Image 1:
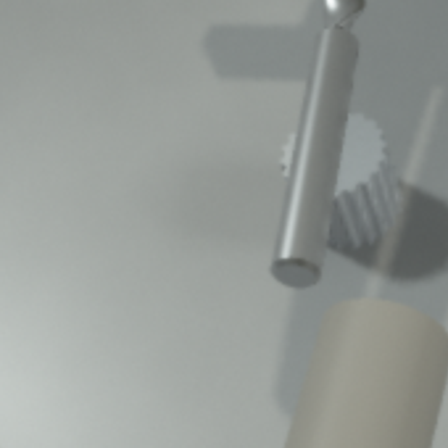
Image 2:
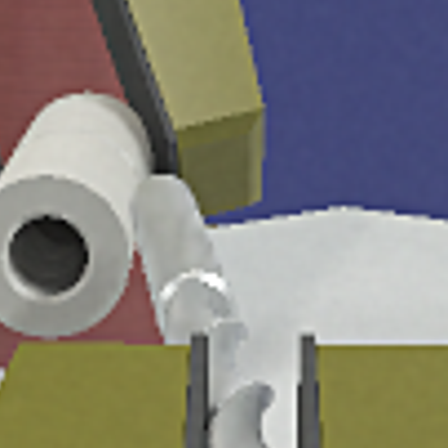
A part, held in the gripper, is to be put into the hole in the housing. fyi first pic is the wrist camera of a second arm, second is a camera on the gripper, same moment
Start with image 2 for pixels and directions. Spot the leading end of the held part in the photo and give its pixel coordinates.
(161, 204)
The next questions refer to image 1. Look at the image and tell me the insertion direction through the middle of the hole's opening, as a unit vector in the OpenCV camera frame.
[-0.26, 0.85, -0.46]
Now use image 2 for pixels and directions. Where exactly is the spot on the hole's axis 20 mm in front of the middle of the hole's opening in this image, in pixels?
(6, 356)
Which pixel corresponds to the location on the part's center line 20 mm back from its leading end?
(191, 295)
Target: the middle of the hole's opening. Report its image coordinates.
(47, 257)
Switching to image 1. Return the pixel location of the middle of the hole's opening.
(387, 336)
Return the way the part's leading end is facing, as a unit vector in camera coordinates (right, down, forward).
[-0.15, 0.86, -0.49]
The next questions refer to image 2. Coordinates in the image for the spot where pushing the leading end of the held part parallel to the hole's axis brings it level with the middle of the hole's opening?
(162, 198)
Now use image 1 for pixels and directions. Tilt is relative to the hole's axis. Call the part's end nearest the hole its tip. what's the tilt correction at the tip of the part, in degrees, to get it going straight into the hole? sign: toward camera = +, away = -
-2°
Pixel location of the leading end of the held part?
(295, 276)
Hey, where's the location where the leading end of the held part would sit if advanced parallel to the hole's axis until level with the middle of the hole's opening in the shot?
(288, 298)
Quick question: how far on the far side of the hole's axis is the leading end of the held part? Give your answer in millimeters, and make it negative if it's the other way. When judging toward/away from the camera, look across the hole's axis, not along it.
-1.3
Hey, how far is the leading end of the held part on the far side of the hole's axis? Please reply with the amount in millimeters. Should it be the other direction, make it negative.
-1.3
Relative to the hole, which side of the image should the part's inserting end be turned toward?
Left
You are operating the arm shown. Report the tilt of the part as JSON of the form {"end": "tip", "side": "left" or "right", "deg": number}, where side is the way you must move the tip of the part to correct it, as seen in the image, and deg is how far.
{"end": "tip", "side": "left", "deg": 6}
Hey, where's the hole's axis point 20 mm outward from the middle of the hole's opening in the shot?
(442, 121)
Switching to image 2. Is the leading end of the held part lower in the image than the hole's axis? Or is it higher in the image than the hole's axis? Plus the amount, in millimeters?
3.4 mm higher
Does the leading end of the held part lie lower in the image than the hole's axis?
No
